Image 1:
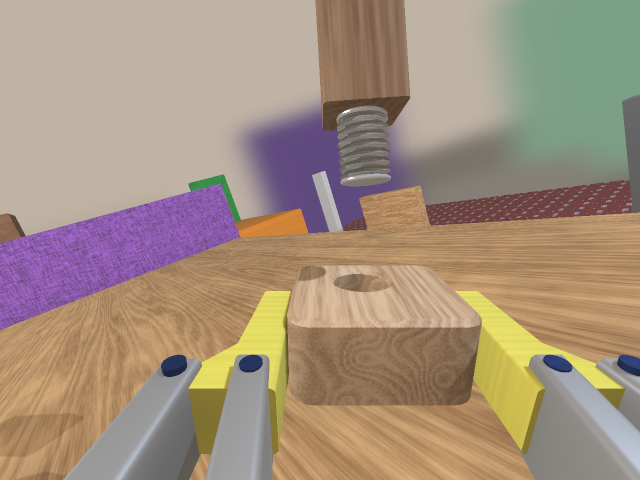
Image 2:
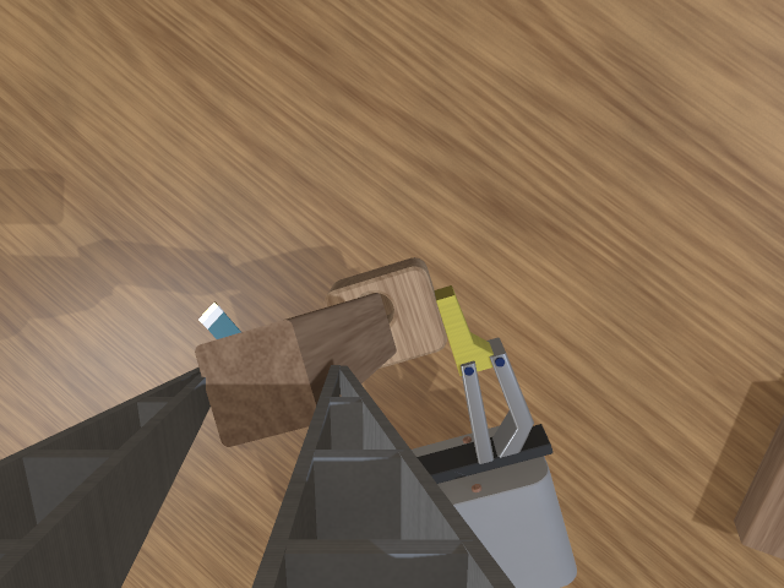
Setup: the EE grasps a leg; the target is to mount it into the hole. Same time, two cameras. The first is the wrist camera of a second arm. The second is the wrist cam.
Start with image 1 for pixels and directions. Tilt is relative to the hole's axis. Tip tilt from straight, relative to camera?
12° toward the camera.
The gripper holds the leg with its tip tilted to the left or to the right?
The tip is tilted to the right.
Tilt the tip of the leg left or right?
Left
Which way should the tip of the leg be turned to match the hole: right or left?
Left
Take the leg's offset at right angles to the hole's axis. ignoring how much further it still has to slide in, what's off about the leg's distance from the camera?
it's too far
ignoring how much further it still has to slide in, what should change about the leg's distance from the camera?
make it closer
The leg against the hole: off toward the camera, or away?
away
